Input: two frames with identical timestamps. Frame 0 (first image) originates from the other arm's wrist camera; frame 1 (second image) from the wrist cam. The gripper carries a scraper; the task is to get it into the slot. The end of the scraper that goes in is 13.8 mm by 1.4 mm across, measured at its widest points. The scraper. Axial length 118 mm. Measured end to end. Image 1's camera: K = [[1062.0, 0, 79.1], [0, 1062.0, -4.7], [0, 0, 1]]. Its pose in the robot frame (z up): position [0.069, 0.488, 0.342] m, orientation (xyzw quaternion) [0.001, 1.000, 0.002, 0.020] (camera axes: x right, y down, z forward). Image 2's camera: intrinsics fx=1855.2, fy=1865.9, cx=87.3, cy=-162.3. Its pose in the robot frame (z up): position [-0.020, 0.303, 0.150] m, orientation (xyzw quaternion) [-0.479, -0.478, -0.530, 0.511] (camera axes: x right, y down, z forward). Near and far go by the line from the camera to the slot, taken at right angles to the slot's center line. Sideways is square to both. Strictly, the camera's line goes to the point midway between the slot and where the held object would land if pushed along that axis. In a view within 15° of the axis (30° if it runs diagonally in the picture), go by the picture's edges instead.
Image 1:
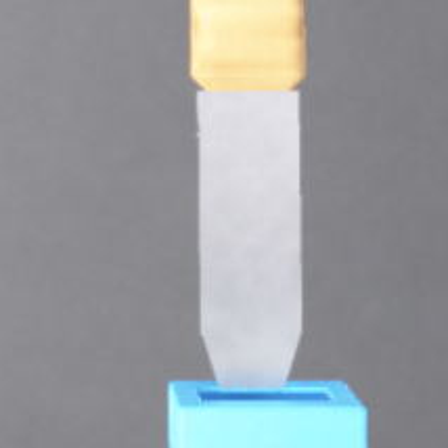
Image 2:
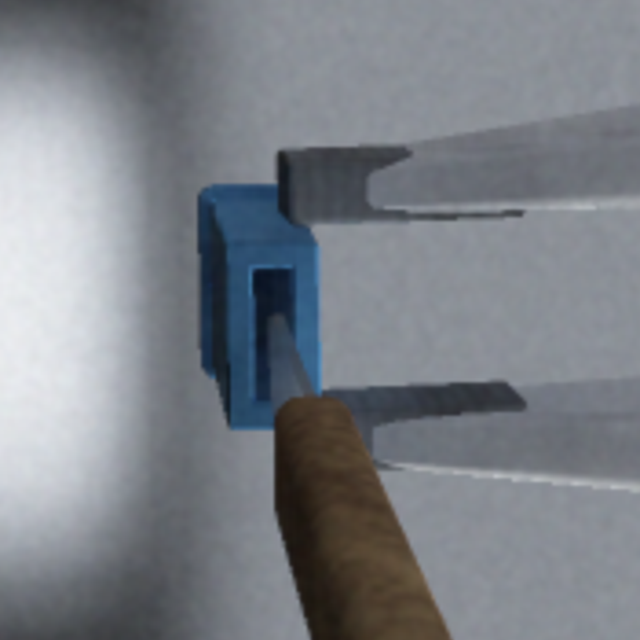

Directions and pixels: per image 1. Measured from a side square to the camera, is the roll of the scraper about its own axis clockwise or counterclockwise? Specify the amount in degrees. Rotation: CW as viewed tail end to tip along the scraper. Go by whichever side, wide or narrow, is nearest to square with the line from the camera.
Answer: counterclockwise, 9°

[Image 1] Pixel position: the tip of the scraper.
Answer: [251, 387]

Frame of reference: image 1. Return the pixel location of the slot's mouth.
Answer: [264, 393]

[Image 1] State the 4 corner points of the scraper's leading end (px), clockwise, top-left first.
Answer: [219, 386], [282, 386], [283, 388], [219, 388]

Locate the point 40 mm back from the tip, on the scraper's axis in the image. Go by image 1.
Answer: [247, 95]

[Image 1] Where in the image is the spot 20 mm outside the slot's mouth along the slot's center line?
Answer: [262, 245]

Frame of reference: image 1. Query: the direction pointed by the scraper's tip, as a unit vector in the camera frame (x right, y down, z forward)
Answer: [0.00, 1.00, -0.07]

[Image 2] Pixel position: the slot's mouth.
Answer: [273, 336]

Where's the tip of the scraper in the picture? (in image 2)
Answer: [272, 350]

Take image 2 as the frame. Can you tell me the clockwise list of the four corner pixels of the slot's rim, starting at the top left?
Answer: [253, 270], [291, 269], [294, 402], [255, 403]

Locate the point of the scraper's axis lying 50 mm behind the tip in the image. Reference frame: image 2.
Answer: [322, 492]

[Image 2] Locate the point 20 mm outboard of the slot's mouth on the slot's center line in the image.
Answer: [291, 383]

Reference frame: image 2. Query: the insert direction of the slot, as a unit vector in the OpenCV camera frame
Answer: [-0.01, -0.02, 1.00]

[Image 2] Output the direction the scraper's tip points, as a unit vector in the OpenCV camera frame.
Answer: [-0.01, -0.02, 1.00]

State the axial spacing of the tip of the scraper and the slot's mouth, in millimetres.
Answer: 0.7 mm

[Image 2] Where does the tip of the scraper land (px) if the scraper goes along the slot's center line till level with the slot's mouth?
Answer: [271, 349]

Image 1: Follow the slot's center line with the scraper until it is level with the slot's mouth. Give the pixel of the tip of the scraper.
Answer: [251, 393]
